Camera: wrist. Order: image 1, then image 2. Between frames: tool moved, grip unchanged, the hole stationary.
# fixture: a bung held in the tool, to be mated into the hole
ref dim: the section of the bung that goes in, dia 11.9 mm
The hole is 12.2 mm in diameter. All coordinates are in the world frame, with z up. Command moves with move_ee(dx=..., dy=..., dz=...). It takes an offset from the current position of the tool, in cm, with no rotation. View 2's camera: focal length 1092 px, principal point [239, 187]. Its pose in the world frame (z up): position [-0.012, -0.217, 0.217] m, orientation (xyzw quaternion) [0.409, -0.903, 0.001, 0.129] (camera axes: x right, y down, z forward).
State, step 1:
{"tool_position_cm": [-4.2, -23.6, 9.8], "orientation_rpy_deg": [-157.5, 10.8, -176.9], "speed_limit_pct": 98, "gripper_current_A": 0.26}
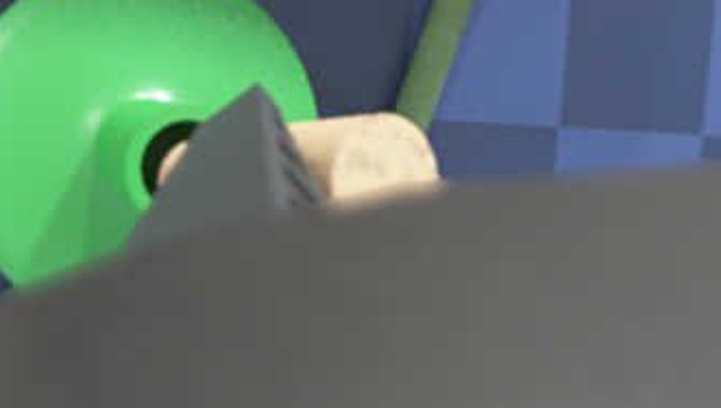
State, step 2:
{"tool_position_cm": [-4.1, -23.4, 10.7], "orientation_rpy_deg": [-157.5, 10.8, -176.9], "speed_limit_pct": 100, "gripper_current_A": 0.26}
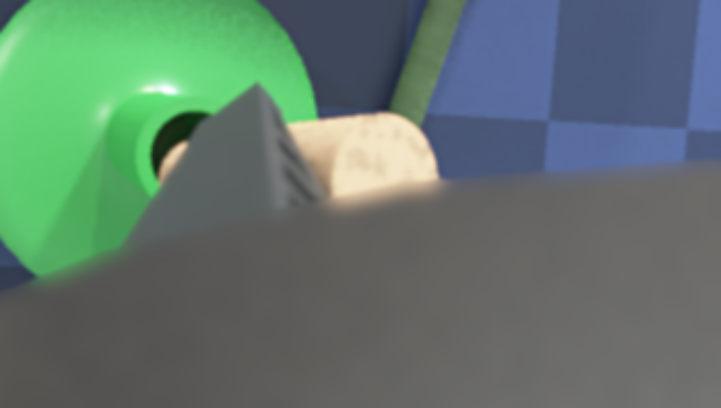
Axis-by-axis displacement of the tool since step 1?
[0.1, 0.2, 0.9]
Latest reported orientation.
[-157.5, 10.8, -176.9]
